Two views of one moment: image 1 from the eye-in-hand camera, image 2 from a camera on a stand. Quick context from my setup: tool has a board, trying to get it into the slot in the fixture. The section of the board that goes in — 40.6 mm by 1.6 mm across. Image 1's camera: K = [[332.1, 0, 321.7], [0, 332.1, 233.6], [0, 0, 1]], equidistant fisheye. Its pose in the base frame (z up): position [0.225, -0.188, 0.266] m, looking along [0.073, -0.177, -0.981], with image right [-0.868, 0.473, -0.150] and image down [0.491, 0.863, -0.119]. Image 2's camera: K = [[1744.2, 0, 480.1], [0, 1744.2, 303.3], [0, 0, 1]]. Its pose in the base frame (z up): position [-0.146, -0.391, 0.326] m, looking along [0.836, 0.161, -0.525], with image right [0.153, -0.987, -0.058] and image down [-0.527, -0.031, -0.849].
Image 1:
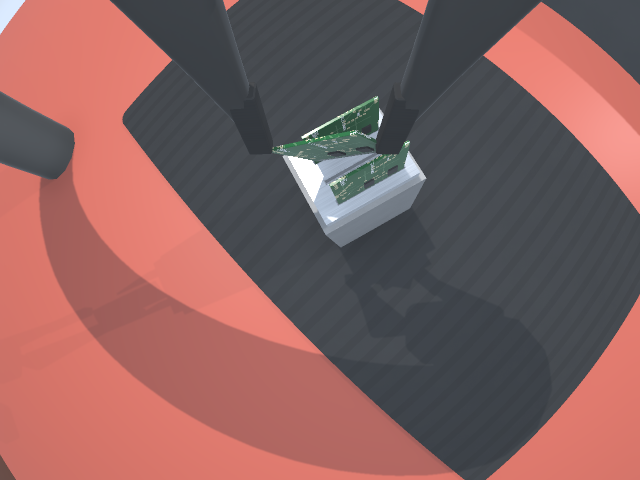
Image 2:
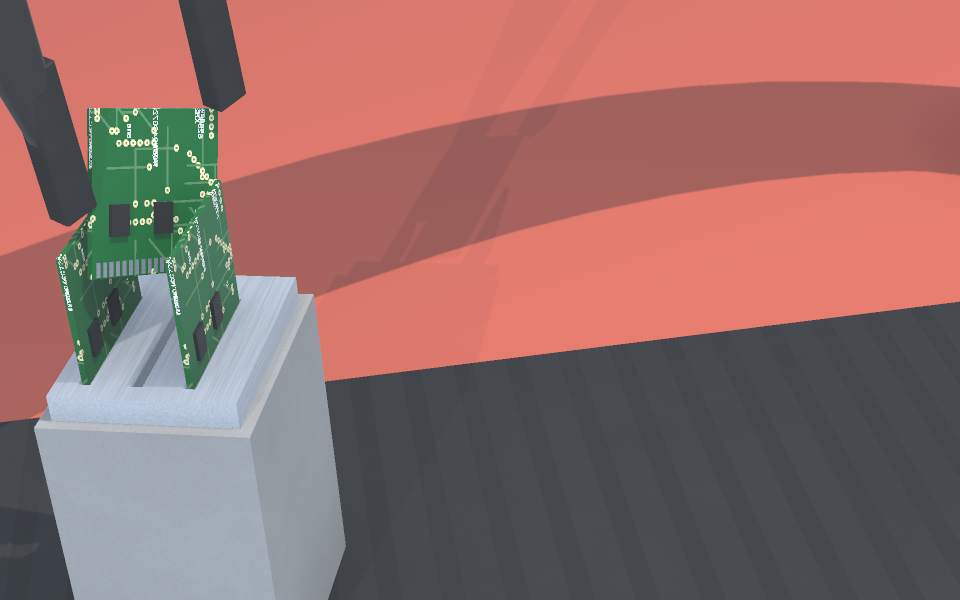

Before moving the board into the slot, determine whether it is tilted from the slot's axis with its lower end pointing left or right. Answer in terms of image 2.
left

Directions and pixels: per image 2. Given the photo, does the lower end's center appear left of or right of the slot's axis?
right

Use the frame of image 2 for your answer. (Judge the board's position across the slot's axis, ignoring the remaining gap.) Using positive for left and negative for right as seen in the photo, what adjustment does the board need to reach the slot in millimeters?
+0.8 mm

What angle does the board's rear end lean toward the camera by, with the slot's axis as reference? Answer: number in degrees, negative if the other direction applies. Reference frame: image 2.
-23

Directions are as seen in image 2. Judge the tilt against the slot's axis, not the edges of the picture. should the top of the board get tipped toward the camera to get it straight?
yes

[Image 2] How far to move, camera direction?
2.1 mm toward the camera.

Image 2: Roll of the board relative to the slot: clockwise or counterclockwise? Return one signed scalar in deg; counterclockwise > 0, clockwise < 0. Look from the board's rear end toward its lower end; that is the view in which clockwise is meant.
-28

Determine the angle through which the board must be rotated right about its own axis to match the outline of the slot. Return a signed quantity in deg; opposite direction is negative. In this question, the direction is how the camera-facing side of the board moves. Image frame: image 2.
+28
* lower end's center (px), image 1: [353, 154]
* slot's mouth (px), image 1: [358, 163]
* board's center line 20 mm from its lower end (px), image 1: [333, 148]
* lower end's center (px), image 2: [154, 273]
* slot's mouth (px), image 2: [163, 339]
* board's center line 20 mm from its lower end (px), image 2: [154, 192]
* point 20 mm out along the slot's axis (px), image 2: [150, 270]
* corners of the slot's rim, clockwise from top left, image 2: [183, 295], [191, 295], [141, 386], [132, 385]
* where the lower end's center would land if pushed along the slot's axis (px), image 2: [165, 334]
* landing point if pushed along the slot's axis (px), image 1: [355, 165]

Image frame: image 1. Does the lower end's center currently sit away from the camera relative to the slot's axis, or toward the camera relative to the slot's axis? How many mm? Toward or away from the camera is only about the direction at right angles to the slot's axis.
toward, 0.9 mm
